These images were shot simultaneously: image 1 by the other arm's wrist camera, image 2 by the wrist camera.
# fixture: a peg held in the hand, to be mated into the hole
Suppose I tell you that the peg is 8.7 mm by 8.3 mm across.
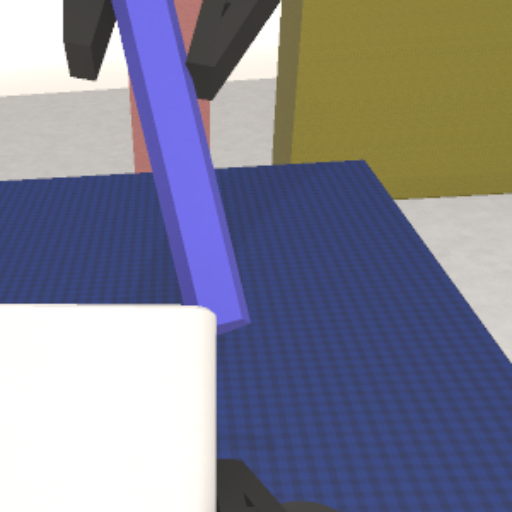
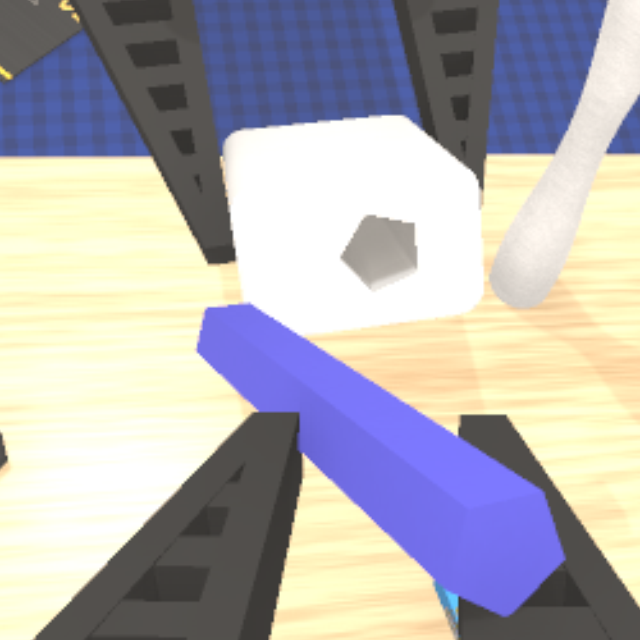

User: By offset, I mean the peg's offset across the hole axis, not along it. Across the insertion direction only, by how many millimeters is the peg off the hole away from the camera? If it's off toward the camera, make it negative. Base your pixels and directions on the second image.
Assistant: +3.7 mm
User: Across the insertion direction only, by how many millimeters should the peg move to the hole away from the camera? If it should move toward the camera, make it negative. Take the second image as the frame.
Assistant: -3.7 mm
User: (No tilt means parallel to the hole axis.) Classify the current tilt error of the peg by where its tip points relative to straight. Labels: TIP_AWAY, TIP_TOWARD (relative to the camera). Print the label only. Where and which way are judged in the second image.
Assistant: TIP_AWAY
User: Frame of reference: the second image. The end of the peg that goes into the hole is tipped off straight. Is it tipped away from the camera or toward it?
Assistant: away
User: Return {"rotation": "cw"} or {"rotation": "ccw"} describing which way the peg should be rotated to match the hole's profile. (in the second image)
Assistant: {"rotation": "cw"}
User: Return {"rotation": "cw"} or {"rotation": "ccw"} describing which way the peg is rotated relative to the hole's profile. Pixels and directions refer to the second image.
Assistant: {"rotation": "ccw"}
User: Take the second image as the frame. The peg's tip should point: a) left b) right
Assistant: b
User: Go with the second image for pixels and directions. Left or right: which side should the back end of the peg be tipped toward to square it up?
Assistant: Left
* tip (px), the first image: [221, 328]
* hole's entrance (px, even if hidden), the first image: [77, 328]
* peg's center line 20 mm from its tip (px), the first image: [189, 193]
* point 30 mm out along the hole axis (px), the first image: [82, 117]
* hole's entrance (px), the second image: [382, 252]
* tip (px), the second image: [230, 335]
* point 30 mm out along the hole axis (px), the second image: [433, 337]
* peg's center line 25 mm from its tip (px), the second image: [294, 386]
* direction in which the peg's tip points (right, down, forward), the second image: [-0.43, -0.25, 0.87]
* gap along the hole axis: 2.5 mm
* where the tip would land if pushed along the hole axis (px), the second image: [229, 328]
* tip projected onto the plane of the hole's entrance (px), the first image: [221, 345]
